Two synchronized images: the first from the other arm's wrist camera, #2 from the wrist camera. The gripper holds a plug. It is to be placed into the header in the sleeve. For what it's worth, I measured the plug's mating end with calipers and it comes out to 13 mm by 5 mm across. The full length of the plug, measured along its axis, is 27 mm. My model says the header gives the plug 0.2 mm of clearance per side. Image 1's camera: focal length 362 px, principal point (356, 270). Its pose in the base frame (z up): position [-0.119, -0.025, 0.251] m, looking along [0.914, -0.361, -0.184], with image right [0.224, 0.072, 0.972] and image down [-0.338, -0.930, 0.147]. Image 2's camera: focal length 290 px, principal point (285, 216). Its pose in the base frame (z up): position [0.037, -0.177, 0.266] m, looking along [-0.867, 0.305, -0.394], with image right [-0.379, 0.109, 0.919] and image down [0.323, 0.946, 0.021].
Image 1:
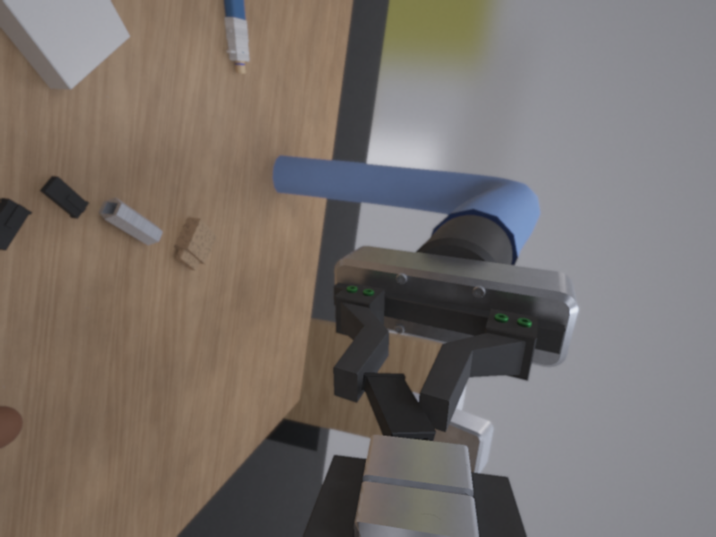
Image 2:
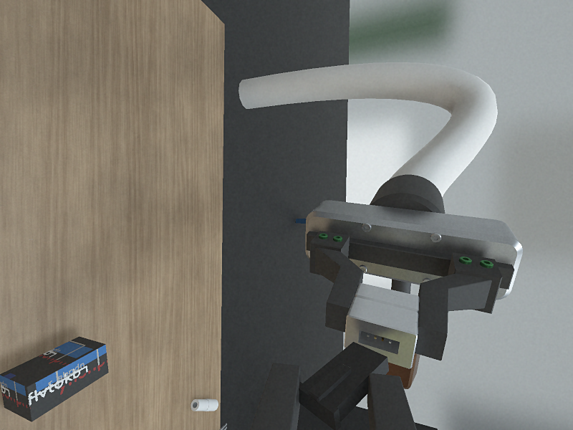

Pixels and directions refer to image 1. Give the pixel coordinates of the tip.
(412, 440)
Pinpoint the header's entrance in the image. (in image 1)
(417, 462)
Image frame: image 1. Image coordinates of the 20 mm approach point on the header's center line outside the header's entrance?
(419, 407)
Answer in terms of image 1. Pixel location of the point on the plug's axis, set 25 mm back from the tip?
(384, 383)
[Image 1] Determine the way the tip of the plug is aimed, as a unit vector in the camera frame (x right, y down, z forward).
[0.23, 0.32, -0.92]
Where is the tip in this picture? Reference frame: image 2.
(370, 355)
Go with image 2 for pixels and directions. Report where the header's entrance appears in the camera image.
(378, 342)
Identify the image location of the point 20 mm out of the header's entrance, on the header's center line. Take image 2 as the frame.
(368, 390)
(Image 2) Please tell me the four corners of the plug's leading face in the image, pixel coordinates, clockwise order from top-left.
(353, 341), (388, 356), (389, 370), (355, 354)
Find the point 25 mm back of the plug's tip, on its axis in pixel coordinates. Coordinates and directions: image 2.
(319, 402)
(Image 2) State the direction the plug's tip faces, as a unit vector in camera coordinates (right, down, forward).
[0.75, -0.23, 0.62]
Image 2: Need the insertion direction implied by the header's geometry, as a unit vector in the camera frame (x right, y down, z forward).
[0.42, -0.32, 0.85]
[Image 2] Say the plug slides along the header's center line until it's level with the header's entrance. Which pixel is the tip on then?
(373, 342)
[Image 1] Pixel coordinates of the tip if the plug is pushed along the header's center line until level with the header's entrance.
(411, 459)
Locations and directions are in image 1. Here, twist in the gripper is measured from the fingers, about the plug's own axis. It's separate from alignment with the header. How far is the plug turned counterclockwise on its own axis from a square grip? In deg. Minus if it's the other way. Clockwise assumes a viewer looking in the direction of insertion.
10
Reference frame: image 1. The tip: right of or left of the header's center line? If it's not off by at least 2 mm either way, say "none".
none
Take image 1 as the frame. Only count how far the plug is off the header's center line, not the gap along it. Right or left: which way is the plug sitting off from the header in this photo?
left
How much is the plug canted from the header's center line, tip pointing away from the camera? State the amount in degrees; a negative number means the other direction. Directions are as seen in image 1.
-1
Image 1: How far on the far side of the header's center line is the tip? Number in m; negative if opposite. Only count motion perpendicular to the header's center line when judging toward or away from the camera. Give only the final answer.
-0.0006
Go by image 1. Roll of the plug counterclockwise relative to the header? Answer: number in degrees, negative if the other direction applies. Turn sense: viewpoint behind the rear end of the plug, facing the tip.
13
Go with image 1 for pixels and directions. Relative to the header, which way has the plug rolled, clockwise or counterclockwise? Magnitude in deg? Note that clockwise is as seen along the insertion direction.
counterclockwise, 13°
